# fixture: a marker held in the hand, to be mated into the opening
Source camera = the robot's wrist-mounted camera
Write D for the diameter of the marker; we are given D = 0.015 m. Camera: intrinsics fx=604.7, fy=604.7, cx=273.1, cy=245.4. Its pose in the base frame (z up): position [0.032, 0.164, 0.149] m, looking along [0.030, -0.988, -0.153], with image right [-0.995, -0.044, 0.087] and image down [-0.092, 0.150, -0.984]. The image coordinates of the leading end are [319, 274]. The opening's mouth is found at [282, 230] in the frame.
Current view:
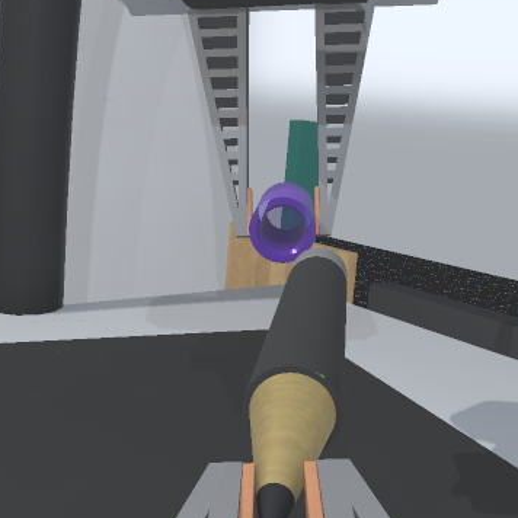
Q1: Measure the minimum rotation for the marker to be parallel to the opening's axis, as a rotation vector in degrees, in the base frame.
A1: [1, 0, 4]
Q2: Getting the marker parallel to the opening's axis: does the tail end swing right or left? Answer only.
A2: Right
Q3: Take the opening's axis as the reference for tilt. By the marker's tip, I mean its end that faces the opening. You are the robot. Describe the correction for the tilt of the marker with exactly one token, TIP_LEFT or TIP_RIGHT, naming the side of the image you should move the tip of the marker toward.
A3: TIP_LEFT
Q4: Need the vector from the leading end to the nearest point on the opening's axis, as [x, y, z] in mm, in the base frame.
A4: [11.6, 0.1, 2.0]
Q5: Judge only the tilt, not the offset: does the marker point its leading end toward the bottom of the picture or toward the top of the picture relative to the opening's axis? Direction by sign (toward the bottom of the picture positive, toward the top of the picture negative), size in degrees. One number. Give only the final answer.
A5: -1
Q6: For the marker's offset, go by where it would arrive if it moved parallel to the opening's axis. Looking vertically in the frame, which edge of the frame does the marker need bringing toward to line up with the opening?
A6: The top edge
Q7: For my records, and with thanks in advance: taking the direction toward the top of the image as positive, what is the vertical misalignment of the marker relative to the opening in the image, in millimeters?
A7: -2.9 mm
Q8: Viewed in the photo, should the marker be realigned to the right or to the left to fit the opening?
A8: Left
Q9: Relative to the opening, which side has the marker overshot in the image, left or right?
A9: Right
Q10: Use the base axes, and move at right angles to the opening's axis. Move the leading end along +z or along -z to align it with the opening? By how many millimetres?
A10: 2.0 mm +z
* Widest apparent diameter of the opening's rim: 47 px
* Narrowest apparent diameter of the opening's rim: 45 px
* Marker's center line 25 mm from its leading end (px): [313, 304]
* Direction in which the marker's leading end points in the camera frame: [0.13, -0.23, 0.96]
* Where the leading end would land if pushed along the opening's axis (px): [315, 239]
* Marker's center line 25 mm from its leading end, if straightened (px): [321, 302]
